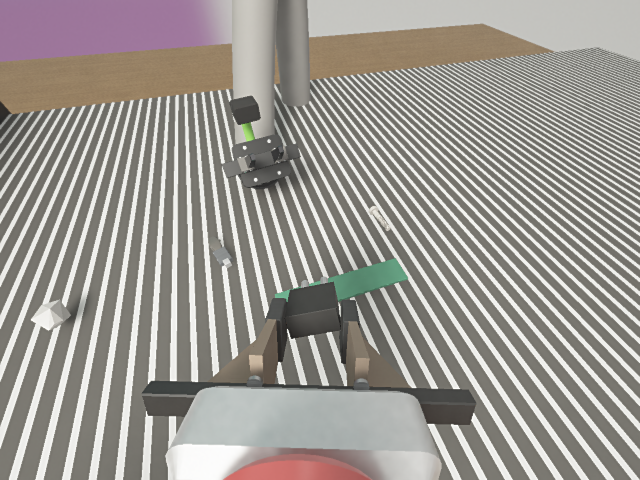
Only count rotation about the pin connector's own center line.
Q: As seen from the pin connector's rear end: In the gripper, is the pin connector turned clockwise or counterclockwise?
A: counterclockwise
